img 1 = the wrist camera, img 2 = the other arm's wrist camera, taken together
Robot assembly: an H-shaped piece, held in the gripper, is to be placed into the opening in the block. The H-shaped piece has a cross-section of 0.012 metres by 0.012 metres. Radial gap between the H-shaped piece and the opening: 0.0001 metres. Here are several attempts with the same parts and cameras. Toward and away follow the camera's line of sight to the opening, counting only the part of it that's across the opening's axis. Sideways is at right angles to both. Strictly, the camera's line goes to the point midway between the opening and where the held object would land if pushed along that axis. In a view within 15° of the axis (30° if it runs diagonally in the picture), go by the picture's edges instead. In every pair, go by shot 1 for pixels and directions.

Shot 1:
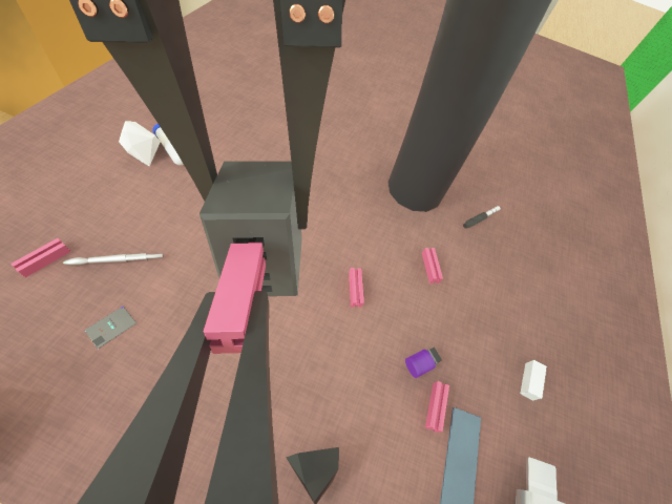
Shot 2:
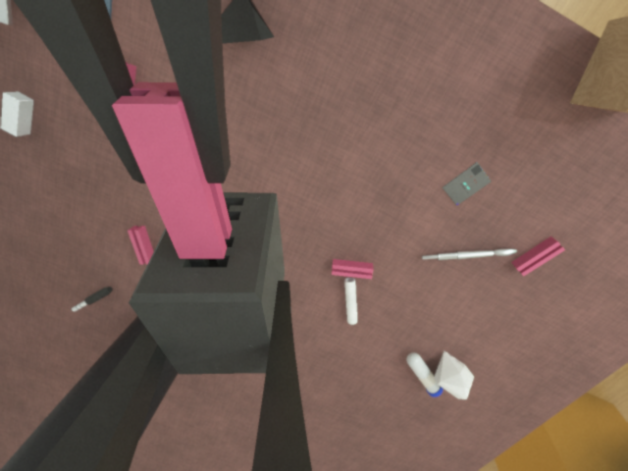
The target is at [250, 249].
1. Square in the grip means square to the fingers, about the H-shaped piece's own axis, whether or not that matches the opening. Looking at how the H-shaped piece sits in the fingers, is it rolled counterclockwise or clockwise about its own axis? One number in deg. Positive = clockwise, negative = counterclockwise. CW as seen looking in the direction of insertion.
0.0
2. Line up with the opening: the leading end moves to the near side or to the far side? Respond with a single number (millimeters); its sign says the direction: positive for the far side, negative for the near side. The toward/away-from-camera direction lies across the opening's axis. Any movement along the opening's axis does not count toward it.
0
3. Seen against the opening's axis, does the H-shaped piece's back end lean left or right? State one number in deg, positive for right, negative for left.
0.0
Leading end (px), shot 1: [249, 254]

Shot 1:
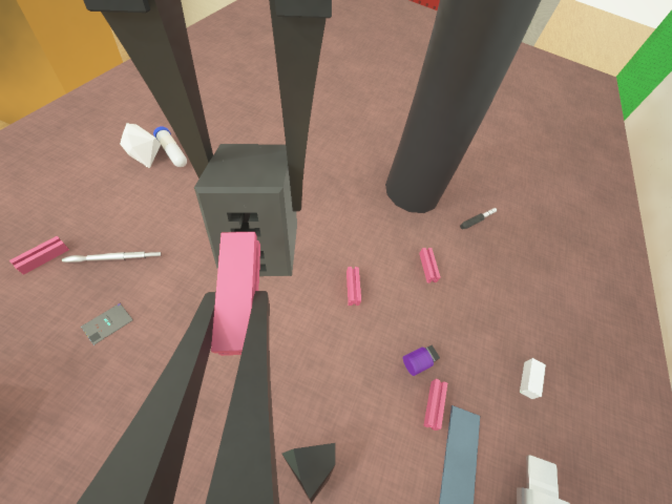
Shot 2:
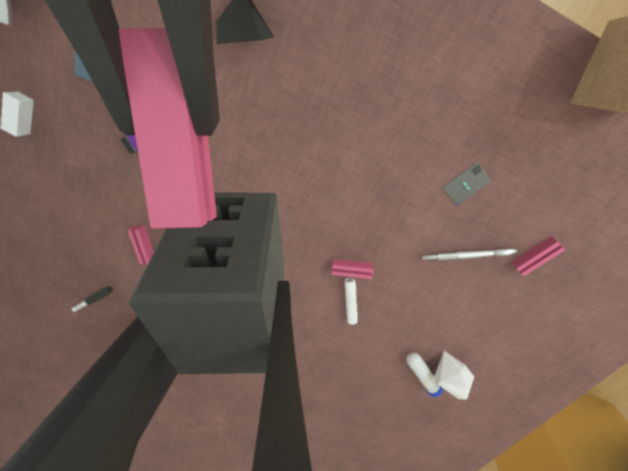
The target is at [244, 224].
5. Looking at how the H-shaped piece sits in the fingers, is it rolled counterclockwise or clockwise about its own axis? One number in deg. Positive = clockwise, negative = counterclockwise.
0.4
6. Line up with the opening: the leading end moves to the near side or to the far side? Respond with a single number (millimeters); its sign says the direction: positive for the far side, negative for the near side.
4
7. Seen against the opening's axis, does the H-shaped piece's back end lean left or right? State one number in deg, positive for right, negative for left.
12.0
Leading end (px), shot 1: [241, 238]

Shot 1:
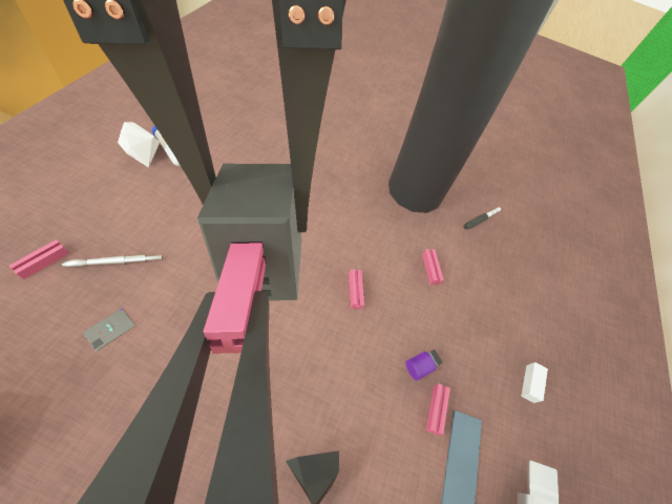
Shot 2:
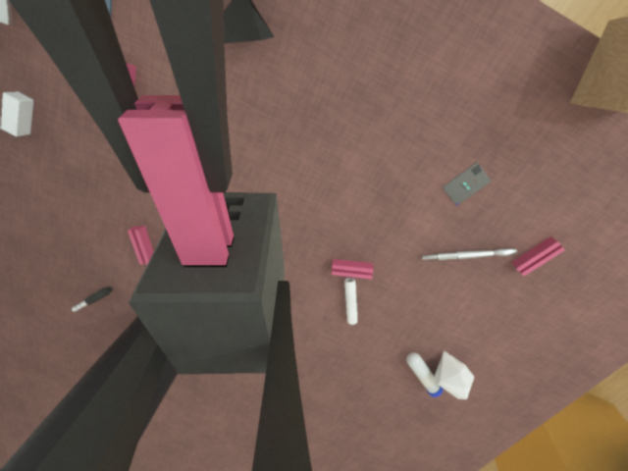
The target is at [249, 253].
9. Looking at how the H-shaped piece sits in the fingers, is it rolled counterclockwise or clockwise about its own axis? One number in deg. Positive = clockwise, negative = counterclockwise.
0.0
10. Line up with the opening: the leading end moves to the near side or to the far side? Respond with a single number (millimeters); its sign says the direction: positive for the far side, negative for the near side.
0
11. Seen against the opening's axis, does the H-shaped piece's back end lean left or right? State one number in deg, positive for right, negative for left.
0.0
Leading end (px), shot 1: [248, 254]

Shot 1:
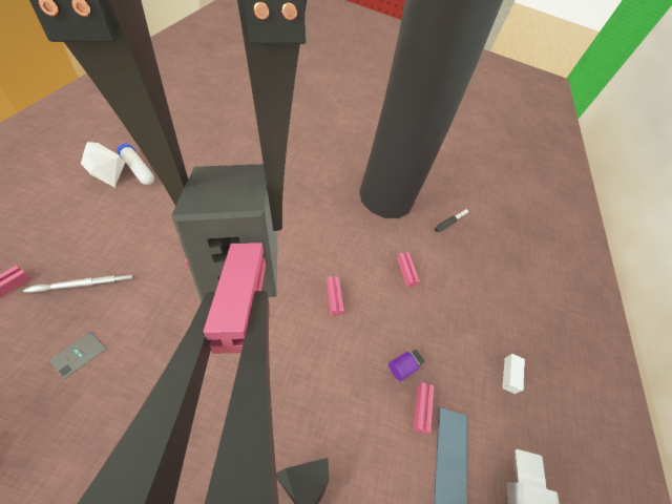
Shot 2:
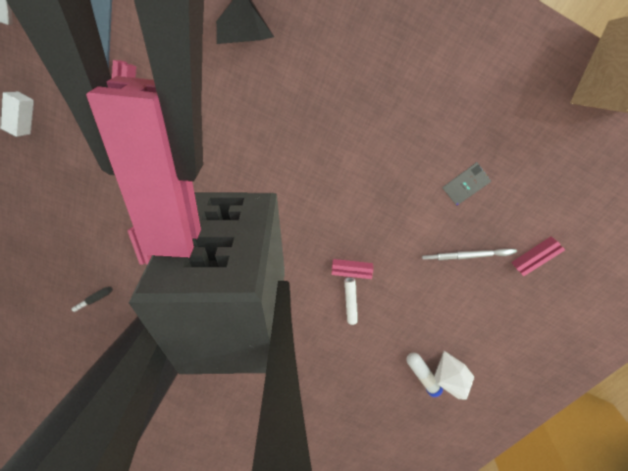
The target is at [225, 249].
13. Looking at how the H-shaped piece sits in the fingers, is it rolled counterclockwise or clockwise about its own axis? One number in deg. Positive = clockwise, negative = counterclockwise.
0.0
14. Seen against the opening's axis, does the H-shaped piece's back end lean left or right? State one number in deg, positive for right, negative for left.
-4.3
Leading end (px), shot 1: [249, 254]

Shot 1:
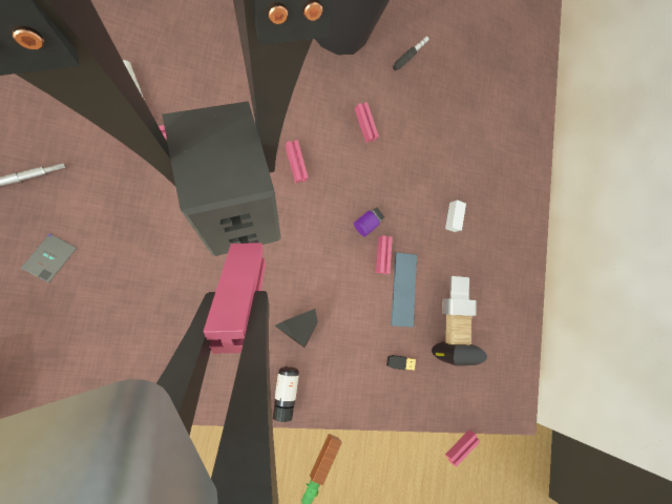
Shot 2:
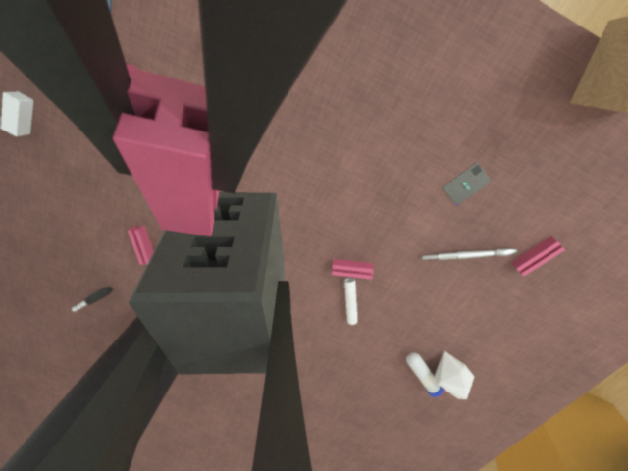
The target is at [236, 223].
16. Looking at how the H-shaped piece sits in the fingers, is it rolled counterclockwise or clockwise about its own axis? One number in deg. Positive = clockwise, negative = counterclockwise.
0.0
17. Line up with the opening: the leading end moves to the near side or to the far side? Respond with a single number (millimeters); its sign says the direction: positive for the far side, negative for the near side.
-1
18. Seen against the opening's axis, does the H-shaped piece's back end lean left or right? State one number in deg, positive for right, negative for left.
-17.9
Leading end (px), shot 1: [249, 254]

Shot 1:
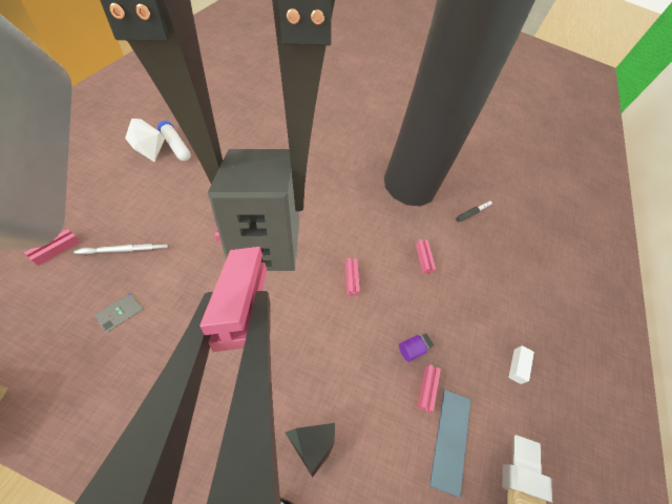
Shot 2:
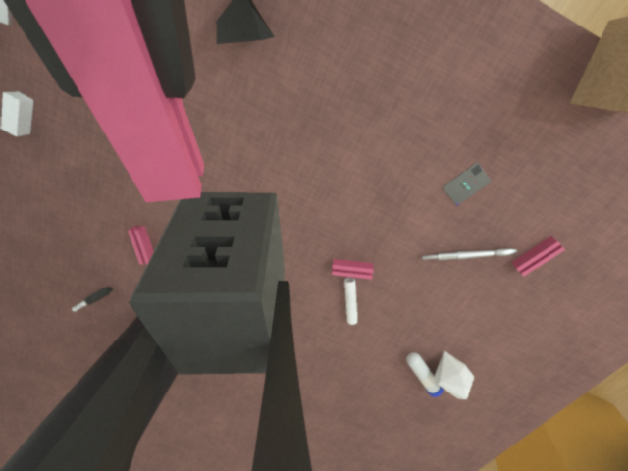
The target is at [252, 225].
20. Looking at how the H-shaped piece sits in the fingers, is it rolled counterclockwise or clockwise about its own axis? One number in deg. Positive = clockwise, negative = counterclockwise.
-7.5
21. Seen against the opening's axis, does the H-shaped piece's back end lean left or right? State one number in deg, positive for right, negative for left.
-2.1
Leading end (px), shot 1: [249, 260]
